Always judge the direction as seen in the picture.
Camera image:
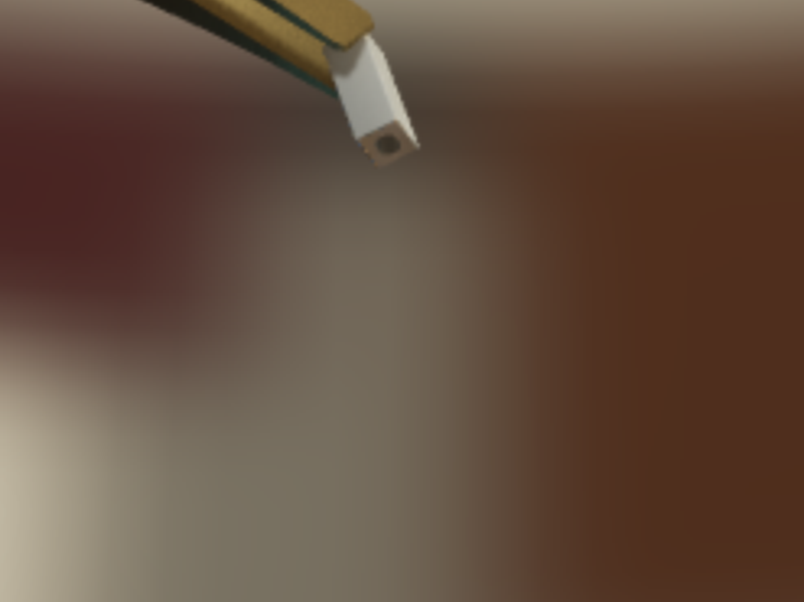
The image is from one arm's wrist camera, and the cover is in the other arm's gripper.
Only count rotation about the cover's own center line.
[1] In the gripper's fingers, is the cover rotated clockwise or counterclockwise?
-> Counterclockwise
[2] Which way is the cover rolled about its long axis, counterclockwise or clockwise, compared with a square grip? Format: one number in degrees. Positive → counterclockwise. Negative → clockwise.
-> 22.9
